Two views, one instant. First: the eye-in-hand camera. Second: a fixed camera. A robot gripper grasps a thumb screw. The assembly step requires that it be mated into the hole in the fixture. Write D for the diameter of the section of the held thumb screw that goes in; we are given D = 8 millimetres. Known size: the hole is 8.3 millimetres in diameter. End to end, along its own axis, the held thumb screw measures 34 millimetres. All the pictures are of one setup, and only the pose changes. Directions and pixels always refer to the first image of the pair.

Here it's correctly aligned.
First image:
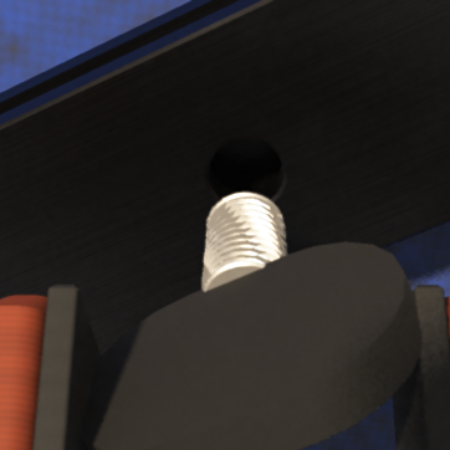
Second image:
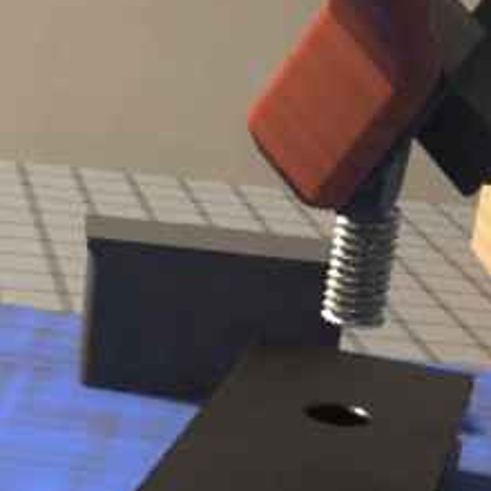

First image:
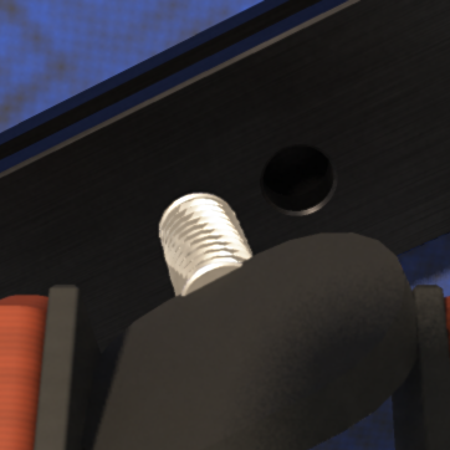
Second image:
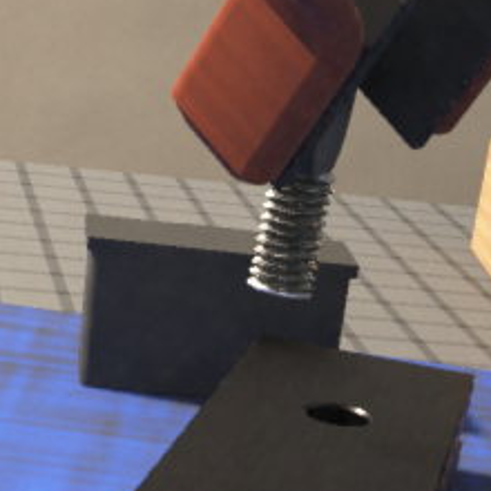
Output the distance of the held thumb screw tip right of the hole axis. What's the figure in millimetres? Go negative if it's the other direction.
-12

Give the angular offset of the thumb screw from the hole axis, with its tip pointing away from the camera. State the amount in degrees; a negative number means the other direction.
-1
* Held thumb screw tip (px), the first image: [197, 227]
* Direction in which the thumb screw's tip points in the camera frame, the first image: [-0.20, -0.51, 0.83]

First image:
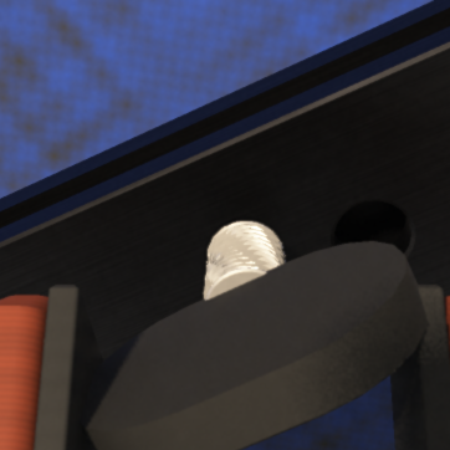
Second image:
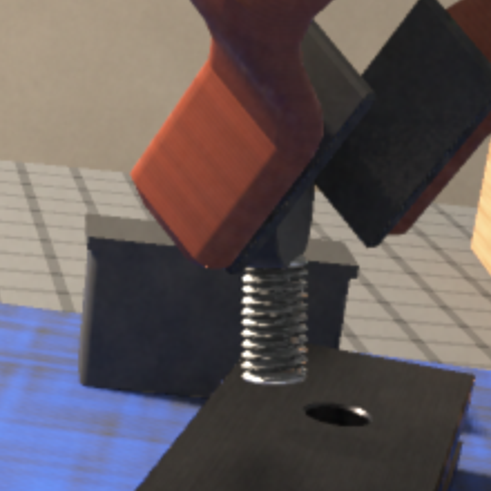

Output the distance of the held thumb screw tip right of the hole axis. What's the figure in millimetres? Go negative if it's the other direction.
-13

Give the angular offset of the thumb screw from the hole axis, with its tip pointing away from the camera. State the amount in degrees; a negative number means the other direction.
9
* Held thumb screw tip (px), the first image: [246, 256]
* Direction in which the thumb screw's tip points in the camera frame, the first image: [-0.01, -0.37, 0.93]

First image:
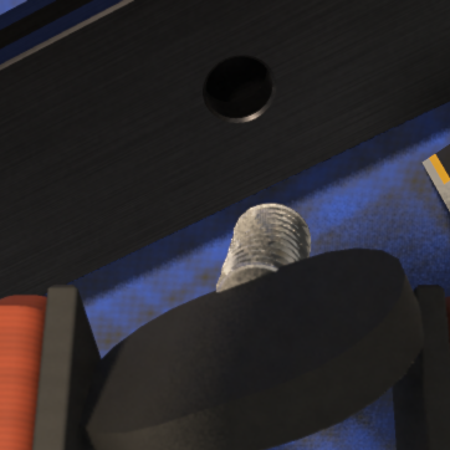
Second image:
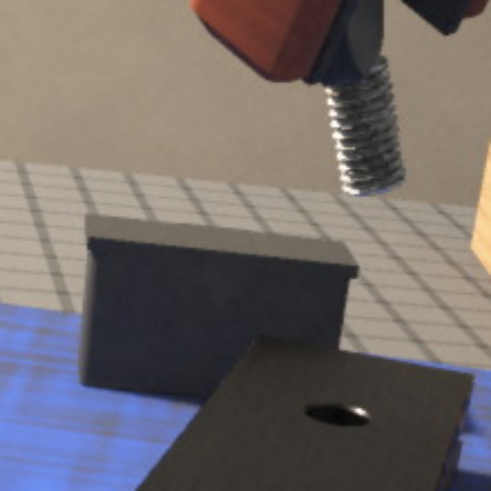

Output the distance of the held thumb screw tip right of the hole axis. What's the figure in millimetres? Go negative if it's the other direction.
-2

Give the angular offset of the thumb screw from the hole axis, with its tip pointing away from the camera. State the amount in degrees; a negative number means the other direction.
16
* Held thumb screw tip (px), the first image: [272, 237]
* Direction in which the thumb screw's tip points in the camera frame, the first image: [0.11, -0.46, 0.88]

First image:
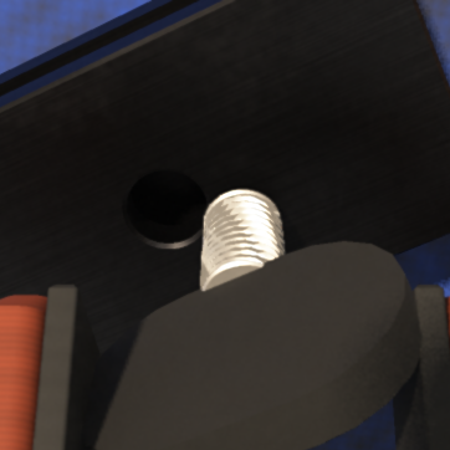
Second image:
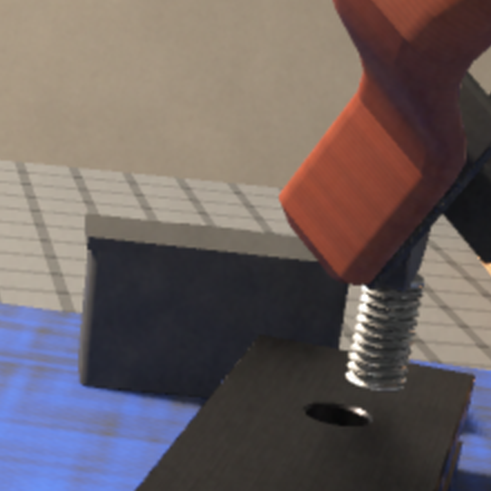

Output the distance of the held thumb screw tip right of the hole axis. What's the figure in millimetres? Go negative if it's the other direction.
8

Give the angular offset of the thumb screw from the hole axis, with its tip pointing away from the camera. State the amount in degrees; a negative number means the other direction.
-1
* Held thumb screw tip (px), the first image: [242, 223]
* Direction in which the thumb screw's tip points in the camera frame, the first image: [-0.01, -0.53, 0.85]
